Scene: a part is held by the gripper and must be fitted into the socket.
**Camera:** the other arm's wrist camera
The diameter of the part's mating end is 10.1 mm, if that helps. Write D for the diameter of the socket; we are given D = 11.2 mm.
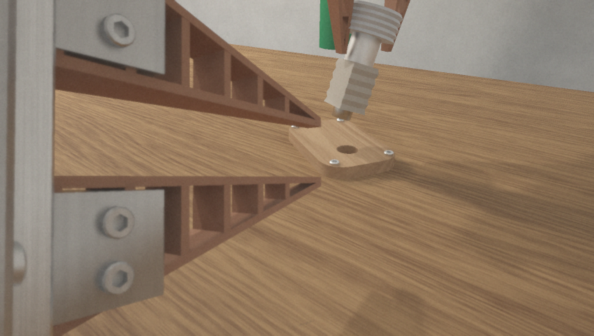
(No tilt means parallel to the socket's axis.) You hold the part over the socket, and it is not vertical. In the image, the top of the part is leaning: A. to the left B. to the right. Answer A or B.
B
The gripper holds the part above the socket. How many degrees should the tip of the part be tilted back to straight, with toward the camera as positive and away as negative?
-12°
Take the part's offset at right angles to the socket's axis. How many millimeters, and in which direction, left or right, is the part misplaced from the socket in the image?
4 mm, left
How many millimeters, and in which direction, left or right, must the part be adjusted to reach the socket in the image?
4 mm, right
